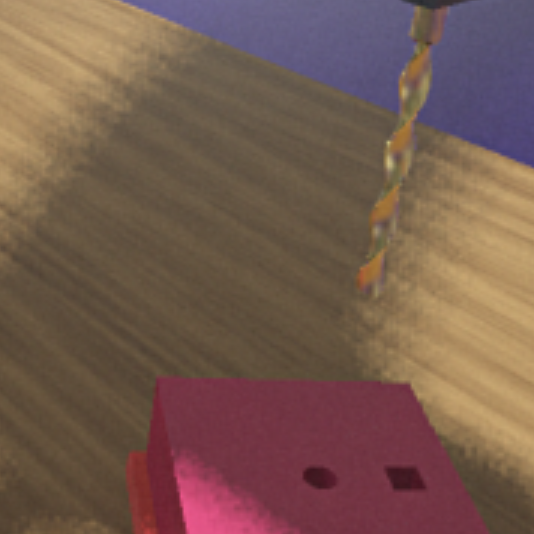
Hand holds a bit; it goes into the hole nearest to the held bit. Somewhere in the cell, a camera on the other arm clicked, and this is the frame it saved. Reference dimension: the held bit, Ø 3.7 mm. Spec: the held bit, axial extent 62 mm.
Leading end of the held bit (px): (367, 290)
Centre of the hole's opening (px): (320, 477)
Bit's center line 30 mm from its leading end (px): (417, 73)
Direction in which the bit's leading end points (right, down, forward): [-0.09, 0.87, 0.49]
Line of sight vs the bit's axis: 62°
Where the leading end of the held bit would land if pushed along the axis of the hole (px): (323, 478)
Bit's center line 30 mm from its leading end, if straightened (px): (417, 73)

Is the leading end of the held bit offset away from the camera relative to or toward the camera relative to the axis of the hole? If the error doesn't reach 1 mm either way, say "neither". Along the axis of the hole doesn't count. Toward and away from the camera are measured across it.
neither
